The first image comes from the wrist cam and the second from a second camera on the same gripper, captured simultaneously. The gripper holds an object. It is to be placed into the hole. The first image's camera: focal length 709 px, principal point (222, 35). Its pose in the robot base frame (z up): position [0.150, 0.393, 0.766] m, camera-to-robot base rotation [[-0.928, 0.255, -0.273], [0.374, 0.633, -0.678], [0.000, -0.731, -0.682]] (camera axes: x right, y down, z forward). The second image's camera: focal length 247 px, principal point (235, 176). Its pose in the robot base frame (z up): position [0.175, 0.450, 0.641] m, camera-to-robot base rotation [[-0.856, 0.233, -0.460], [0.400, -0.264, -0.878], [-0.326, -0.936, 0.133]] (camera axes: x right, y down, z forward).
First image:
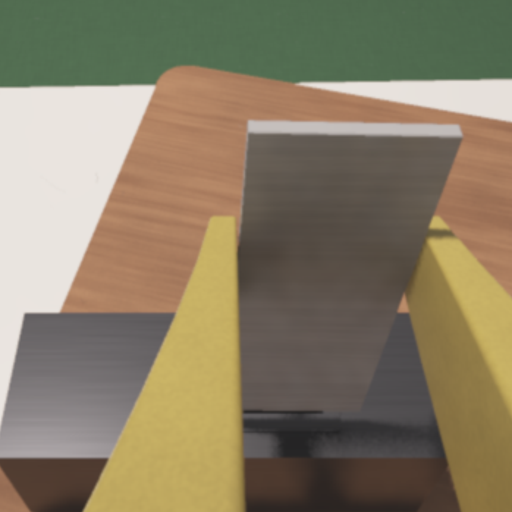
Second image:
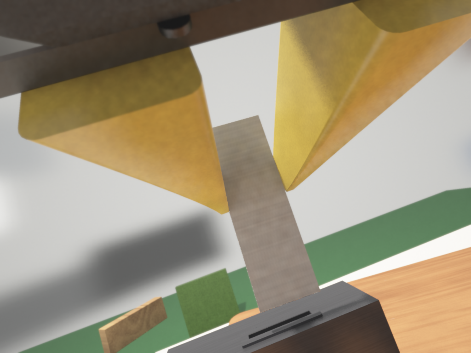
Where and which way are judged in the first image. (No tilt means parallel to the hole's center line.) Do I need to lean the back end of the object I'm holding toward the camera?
Yes.

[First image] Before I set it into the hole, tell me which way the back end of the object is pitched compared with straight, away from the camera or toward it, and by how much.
Away from the camera by 3°

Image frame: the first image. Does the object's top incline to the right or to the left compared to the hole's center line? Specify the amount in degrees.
1° right

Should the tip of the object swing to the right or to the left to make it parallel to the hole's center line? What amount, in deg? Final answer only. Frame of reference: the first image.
1° right

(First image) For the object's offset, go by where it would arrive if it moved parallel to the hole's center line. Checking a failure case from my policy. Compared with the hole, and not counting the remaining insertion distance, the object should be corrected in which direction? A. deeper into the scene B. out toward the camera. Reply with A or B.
A

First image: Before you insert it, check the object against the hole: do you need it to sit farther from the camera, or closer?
Farther
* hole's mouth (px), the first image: (256, 404)
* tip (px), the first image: (292, 405)
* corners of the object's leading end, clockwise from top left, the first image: (226, 399), (358, 401), (359, 411), (226, 410)
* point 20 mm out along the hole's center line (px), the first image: (259, 370)
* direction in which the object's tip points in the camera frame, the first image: [-0.03, 0.76, 0.65]
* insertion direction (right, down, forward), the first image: [0.00, 0.73, 0.68]
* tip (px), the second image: (290, 301)
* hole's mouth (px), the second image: (279, 324)
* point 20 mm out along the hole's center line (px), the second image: (265, 282)
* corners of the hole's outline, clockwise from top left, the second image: (248, 334), (308, 310), (311, 313), (249, 338)
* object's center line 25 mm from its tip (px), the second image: (273, 249)
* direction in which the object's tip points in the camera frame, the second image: [0.30, 0.94, -0.18]
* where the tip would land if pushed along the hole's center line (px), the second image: (297, 321)
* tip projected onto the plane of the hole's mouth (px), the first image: (290, 420)
